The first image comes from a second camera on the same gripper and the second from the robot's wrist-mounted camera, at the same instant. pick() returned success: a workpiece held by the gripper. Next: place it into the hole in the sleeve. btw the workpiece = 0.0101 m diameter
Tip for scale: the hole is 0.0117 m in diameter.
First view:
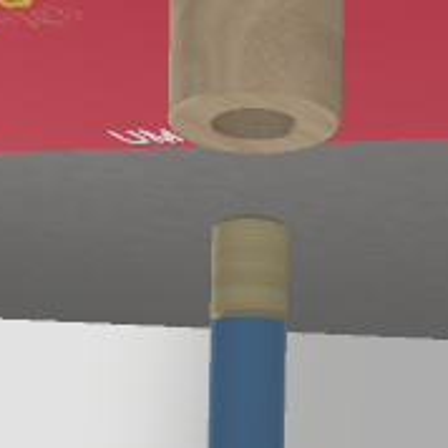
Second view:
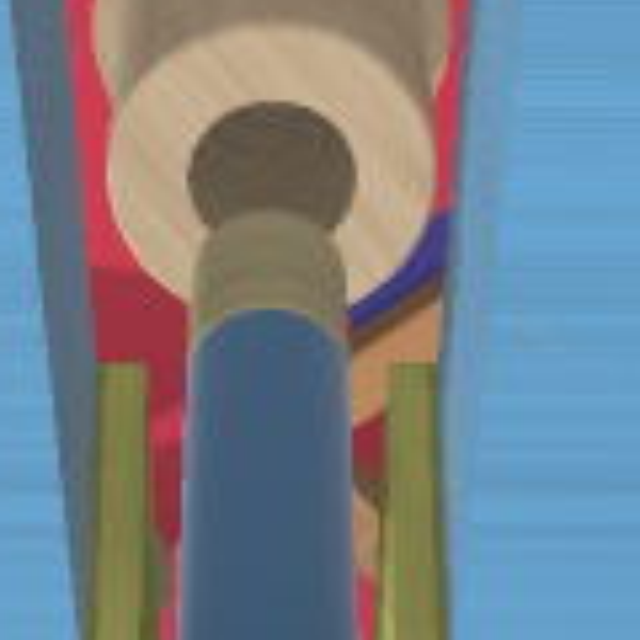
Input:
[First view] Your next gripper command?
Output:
It's lined up and straight, so push it straight in.
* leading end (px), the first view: x=250, y=222
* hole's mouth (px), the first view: x=254, y=124
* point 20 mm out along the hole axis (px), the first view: x=251, y=276
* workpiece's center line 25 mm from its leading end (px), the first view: x=246, y=412
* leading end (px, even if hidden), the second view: x=268, y=272
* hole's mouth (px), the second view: x=272, y=179
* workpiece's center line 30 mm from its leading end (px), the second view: x=267, y=532
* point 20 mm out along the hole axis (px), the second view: x=272, y=329
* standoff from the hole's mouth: 13.0 mm
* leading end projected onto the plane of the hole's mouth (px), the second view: x=268, y=178
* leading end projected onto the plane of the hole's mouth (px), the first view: x=252, y=124
